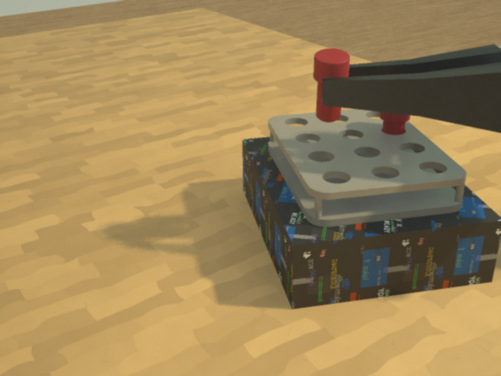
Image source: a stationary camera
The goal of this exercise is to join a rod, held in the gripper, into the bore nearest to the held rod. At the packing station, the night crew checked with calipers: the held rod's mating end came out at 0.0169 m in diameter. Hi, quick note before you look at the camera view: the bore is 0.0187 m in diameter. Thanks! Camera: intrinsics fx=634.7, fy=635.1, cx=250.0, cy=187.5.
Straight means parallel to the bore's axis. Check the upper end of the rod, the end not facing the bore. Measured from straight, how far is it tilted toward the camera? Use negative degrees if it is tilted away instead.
9.1°

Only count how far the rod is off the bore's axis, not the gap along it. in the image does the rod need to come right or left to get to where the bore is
left

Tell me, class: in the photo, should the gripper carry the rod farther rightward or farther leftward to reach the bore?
It should carry it farther leftward.

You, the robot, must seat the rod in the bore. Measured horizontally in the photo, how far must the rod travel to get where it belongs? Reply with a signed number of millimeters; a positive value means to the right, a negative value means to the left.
-3.4 mm
